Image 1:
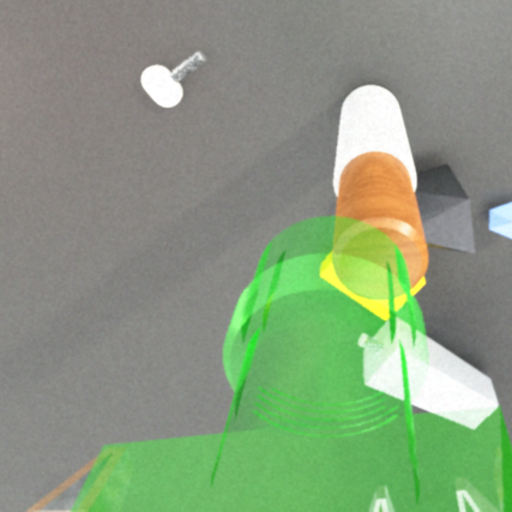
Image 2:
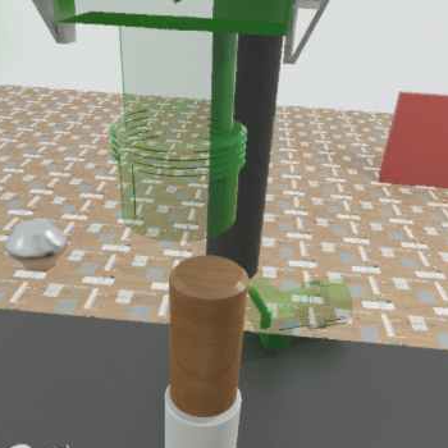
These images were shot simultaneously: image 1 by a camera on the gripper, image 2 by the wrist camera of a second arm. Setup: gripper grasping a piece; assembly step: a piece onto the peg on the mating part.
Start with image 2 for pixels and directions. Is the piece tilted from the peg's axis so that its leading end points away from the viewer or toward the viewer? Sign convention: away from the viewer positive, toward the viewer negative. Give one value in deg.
1
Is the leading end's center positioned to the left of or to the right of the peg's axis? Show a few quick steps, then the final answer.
Leading end at [179, 215], peg at [209, 271]
Gap along the axis ≈ 15.9 mm
Pushed straight on, it lands at [178, 259]
Its miss has a component of 30.9 px to the left
Scale that way ≈ 3.06 px/mm
Offset = 30.9 / 3.06 = 10.1 mm
=> left
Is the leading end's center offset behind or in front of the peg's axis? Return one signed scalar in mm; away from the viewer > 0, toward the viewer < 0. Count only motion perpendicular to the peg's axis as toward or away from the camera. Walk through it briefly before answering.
Image 2: leading end at [179, 215], peg at [209, 271]
Image 1: leading end at [333, 282], peg at [380, 264]
Let g be the gap along the axis, d the offset away from image 2's camera, and s the offset to the right in image 2
s ≈ -10.1 mm
In image 2 it looks 17.3 mm out along the axis: 0.86 g + 0.51 d + 0.02 s = 17.3
In image 1 it looks 3.6 mm out along the axis: 0.52 g - 0.84 d - 0.15 s = 3.6
Solving: g = 16.0 mm, d = 7.4 mm
=> 7.4
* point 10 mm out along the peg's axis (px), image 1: [381, 285]
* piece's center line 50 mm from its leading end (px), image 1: [317, 471]
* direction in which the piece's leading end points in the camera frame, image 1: [0.00, -0.45, 0.89]
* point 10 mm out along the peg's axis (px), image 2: [210, 244]
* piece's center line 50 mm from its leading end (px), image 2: [178, 38]
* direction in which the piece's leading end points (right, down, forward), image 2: [-0.04, 0.82, 0.57]
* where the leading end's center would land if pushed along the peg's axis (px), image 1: [335, 248]
